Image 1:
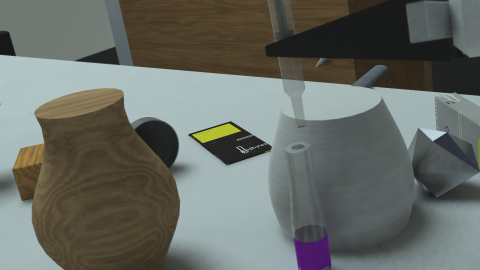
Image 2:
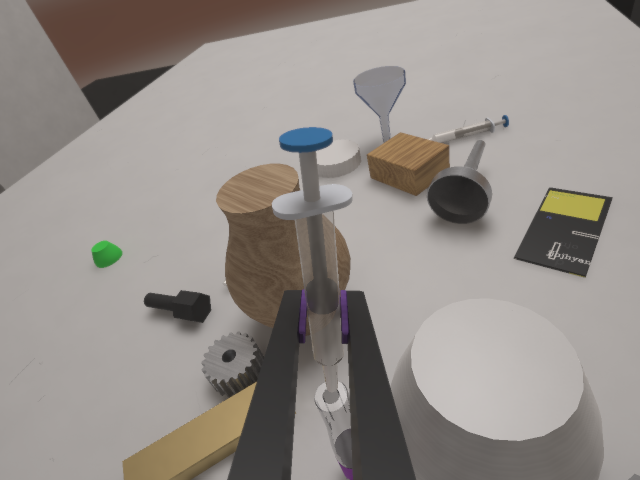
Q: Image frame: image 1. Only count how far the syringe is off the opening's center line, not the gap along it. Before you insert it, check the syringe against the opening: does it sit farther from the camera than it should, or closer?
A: Farther
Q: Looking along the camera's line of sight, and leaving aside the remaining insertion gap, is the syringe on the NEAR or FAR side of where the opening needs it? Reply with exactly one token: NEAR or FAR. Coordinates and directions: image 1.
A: FAR
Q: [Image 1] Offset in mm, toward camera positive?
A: -1 mm
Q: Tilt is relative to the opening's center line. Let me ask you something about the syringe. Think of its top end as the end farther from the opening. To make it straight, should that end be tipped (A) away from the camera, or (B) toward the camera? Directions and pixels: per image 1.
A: B
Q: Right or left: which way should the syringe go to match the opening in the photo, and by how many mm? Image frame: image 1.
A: Left, 3 mm
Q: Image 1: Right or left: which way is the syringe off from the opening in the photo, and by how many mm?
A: Right, 3 mm
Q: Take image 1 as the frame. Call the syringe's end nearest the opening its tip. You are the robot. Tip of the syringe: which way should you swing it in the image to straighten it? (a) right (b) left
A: b
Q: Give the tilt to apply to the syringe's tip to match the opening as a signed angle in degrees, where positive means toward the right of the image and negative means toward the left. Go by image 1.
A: -2.4°
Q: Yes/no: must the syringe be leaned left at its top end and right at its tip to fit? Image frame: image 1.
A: no
